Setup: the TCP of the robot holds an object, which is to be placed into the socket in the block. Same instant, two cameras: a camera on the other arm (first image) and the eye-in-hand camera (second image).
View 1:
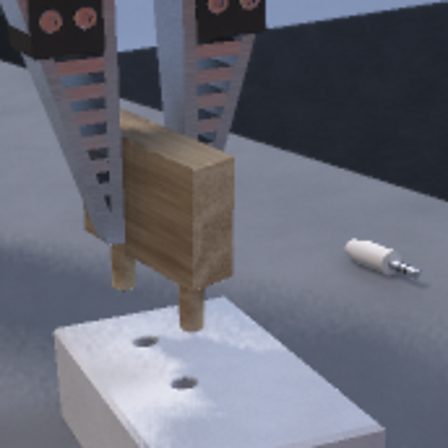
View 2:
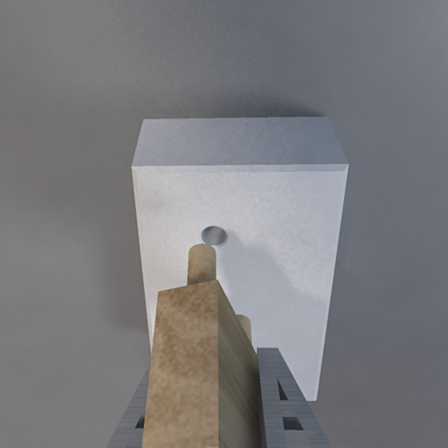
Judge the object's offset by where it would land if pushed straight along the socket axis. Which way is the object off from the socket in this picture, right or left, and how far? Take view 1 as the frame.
Left, 0.8 mm

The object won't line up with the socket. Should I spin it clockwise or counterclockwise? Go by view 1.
Spin it 18° clockwise.

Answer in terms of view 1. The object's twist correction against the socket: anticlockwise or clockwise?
The twist correction is clockwise.

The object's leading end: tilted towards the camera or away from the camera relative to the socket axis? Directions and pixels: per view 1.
away

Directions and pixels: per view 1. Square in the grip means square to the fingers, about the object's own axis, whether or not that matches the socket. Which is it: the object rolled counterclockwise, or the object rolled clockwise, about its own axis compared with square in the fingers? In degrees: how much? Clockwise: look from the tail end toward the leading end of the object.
counterclockwise, 18°

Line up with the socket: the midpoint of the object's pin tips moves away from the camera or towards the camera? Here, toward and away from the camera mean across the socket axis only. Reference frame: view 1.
towards

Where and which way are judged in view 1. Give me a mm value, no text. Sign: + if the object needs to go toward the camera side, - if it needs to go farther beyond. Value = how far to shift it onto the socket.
8.1
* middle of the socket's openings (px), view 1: (163,361)
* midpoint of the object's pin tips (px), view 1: (156,306)
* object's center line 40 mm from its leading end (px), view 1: (154,163)
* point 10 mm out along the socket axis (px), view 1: (161,325)
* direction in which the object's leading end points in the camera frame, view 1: [0.03, 0.90, 0.44]
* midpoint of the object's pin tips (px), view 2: (221,287)
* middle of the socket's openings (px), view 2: (214,277)
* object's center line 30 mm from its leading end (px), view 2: (222,408)
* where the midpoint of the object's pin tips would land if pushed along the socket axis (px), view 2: (220,255)
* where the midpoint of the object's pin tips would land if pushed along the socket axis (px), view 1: (159,348)
